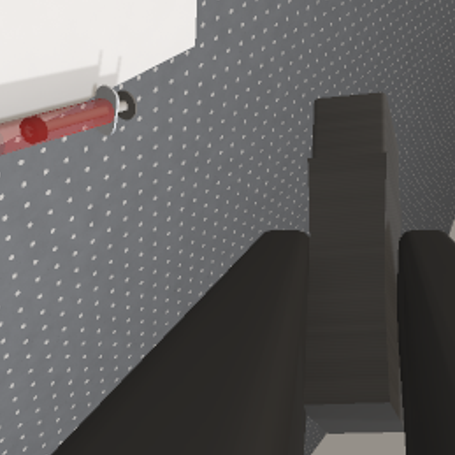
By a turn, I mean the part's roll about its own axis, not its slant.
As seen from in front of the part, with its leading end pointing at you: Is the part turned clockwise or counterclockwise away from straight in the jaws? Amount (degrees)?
9.7 degrees clockwise
